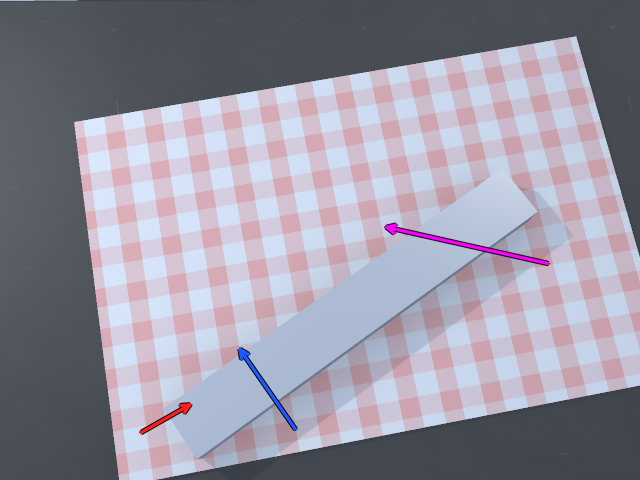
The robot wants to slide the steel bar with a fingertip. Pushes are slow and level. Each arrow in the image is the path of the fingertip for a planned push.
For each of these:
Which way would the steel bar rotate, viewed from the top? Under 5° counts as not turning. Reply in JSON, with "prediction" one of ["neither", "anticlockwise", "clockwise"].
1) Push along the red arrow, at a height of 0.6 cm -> {"prediction": "neither"}
